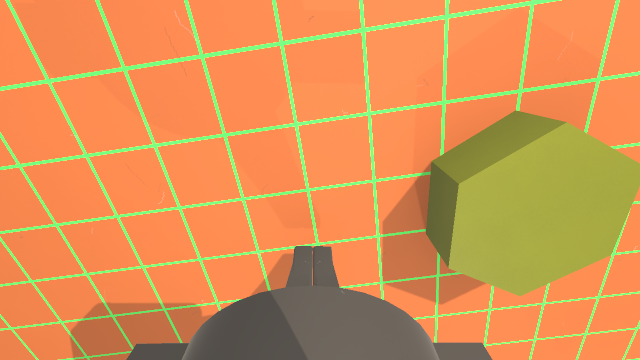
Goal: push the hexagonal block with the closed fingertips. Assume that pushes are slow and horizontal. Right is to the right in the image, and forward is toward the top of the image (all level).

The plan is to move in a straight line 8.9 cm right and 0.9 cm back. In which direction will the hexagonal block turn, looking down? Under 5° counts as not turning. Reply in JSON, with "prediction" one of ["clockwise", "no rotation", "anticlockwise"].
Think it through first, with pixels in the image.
The push goes from (312, 252) to (496, 264).
In the image, it goes mostly right.
The center of mass is at (517, 206). Projected to the push's height, it's at (512, 202).
The push's line passes below the center of mass.
Pushing right, below the center of mass, turns it counterclockwise.
Answer: {"prediction": "anticlockwise"}
